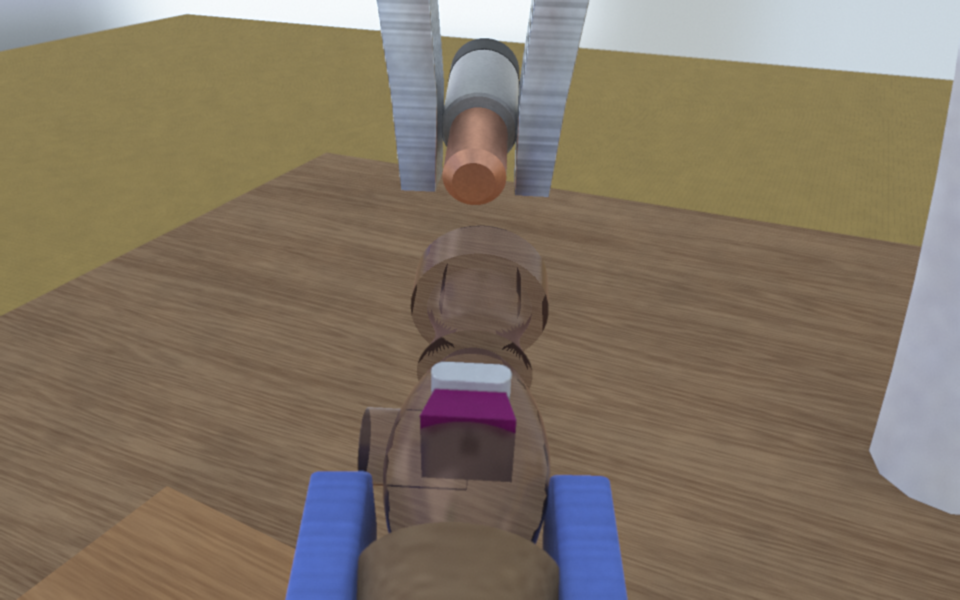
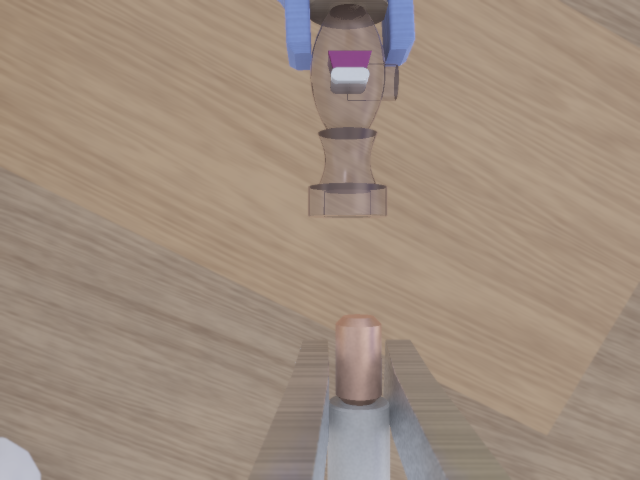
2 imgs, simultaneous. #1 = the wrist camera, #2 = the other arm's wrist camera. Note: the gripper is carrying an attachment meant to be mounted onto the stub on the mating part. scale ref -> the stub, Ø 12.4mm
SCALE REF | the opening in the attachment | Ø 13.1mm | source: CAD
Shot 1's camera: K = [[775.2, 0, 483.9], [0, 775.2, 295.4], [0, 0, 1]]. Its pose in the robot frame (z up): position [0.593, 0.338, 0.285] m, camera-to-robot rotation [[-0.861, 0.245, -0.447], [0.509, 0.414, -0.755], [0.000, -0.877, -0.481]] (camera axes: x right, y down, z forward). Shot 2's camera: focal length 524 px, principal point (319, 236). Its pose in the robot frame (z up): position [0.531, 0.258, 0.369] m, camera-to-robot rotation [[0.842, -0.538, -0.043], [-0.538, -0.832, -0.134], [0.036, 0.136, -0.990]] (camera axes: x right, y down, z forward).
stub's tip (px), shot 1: (473, 182)
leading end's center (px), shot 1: (481, 280)
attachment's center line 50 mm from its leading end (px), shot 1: (462, 535)
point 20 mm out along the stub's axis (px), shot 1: (468, 239)
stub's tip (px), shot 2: (358, 316)
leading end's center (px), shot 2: (347, 216)
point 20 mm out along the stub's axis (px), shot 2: (358, 241)
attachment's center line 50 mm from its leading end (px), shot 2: (347, 36)
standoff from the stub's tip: 26.9 mm
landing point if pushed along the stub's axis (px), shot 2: (347, 314)
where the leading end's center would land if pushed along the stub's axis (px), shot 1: (487, 198)
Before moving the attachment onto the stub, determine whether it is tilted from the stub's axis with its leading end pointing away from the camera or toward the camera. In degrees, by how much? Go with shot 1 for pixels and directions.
0°
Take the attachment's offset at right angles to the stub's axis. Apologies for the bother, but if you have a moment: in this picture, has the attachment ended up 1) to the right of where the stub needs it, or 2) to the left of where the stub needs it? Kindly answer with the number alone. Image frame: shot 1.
1
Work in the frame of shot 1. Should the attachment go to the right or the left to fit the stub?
It should go to the left.
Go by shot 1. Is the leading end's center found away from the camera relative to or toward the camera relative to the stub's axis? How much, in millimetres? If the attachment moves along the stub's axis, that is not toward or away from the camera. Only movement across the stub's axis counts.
away, 3.2 mm
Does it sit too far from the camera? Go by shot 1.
Yes.
